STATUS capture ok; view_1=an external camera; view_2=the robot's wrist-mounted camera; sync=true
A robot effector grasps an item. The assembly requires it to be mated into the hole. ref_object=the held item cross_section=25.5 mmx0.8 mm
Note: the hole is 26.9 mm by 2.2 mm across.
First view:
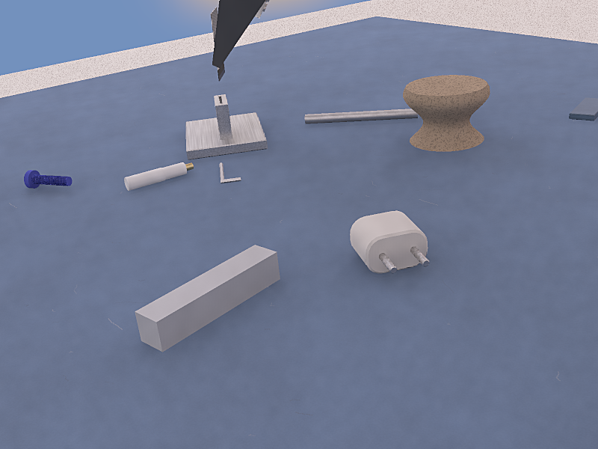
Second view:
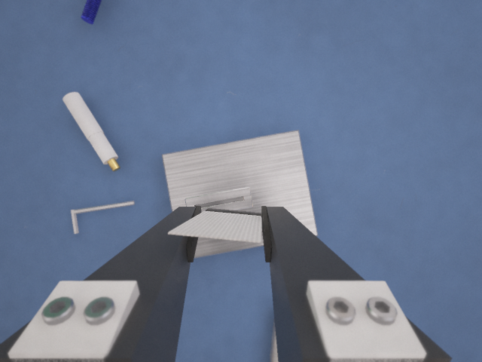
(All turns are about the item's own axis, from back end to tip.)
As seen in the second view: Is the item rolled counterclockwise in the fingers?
No
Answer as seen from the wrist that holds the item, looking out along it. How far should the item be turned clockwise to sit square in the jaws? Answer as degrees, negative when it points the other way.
-5
